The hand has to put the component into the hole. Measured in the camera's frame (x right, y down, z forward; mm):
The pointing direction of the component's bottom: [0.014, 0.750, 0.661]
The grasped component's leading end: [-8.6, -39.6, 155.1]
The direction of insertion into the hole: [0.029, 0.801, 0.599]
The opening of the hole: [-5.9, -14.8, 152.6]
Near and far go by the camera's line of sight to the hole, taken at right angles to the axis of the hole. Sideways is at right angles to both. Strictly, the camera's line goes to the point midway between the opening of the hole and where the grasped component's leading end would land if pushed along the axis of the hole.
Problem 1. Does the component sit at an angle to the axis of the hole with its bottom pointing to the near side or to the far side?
Far side
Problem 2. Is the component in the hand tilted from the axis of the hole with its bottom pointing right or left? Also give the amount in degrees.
Left, 1°
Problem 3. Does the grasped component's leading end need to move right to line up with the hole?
Yes
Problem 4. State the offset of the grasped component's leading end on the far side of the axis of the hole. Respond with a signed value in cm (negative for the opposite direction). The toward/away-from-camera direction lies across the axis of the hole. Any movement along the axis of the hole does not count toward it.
1.7
